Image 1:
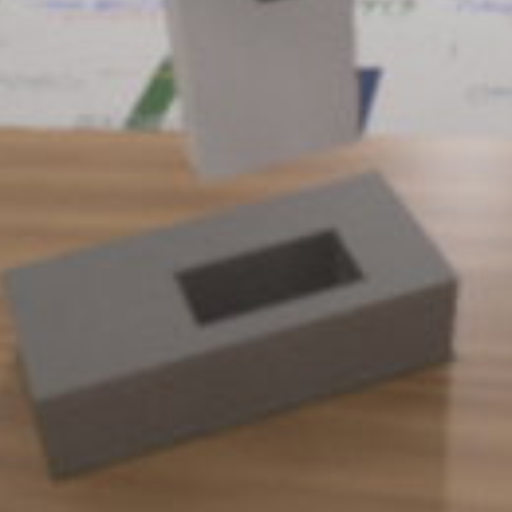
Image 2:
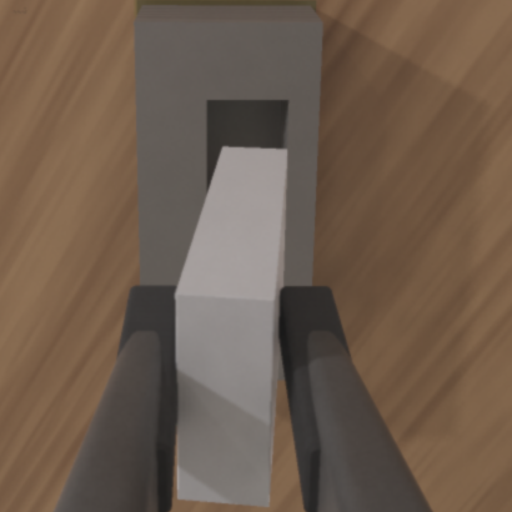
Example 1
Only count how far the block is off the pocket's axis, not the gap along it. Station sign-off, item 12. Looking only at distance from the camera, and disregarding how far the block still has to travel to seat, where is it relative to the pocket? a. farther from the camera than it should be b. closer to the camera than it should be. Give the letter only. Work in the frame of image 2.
b

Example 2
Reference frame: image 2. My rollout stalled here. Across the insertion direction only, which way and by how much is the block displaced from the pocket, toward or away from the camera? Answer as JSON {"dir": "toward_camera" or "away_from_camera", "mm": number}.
{"dir": "toward_camera", "mm": 2.3}

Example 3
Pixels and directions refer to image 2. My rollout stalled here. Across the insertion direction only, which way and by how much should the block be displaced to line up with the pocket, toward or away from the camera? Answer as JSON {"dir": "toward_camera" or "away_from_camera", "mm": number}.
{"dir": "away_from_camera", "mm": 2.3}

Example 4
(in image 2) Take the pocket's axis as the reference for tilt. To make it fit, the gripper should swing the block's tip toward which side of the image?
Left
